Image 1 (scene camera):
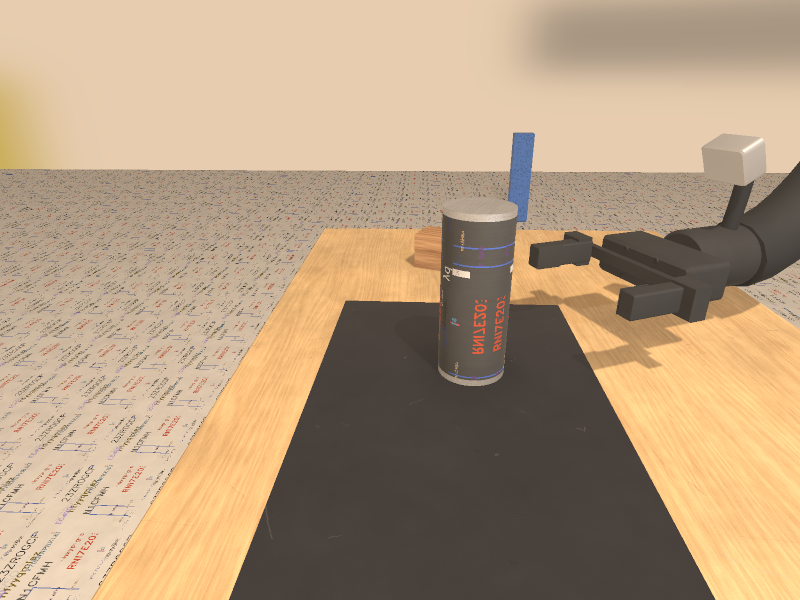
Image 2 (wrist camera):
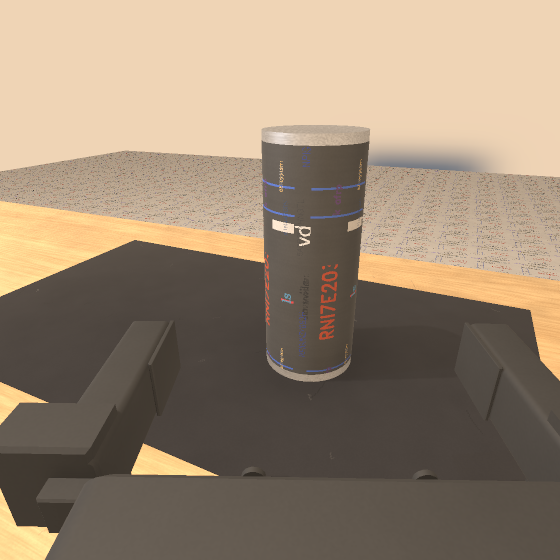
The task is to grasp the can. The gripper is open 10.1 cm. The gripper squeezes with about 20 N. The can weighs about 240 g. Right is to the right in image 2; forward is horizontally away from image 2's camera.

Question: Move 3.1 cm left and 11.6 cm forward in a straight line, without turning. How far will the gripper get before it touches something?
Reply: About 8.4 cm
